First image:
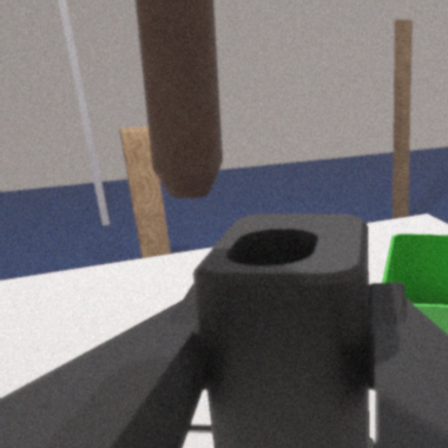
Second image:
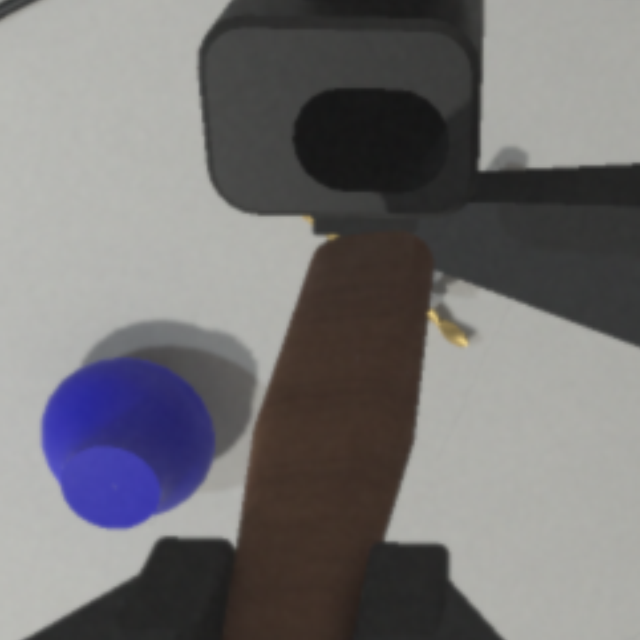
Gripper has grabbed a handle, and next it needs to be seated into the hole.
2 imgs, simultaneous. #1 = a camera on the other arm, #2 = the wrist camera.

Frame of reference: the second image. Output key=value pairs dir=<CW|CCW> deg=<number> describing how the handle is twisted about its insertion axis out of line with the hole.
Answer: dir=CCW deg=8

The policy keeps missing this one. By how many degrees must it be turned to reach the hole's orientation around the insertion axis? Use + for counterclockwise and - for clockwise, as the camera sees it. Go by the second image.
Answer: -8°

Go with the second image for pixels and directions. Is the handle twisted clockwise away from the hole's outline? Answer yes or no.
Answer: No

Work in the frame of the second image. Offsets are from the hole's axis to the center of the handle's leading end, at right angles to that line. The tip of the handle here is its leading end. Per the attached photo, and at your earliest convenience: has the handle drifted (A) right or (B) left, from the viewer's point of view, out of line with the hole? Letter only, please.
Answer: A

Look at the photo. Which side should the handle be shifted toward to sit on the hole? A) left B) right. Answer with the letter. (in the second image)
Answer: A

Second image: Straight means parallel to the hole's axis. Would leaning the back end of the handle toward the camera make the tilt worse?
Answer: Yes

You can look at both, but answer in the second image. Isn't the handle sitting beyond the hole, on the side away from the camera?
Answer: Yes

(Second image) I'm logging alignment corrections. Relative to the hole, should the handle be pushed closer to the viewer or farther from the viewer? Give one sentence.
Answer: It should be pushed closer to the viewer.
